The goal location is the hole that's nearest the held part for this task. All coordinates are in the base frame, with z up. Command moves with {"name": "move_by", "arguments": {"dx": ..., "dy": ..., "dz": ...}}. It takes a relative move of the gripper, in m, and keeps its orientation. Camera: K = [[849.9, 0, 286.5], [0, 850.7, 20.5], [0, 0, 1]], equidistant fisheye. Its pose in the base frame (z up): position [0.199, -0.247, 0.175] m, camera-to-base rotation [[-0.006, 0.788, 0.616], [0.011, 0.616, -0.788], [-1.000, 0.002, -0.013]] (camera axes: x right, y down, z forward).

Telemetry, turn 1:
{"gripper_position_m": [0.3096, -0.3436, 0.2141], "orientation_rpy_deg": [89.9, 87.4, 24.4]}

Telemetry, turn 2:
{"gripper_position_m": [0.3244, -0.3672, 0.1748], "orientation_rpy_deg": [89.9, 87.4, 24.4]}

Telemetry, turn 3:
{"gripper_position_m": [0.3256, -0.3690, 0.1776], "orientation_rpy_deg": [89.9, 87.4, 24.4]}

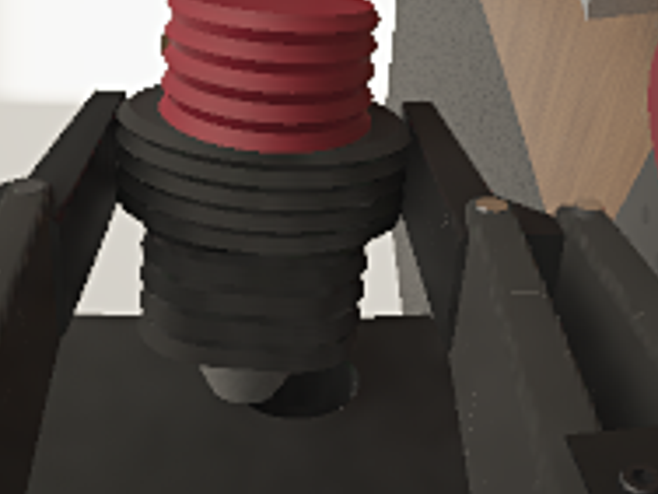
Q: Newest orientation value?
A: [89.9, 87.4, 24.4]
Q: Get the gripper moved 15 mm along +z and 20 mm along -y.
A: {"name": "move_by", "arguments": {"dx": 0.0000, "dy": -0.0200, "dz": 0.0150}}
